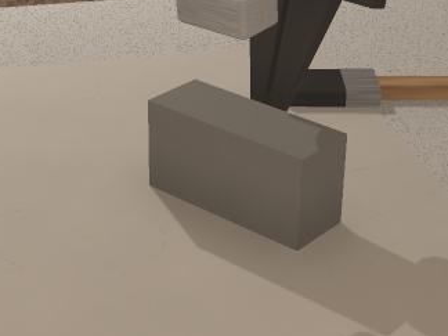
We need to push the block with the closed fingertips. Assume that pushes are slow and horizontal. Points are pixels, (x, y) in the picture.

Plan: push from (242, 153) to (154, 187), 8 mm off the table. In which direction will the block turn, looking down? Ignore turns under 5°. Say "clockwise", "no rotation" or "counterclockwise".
counterclockwise
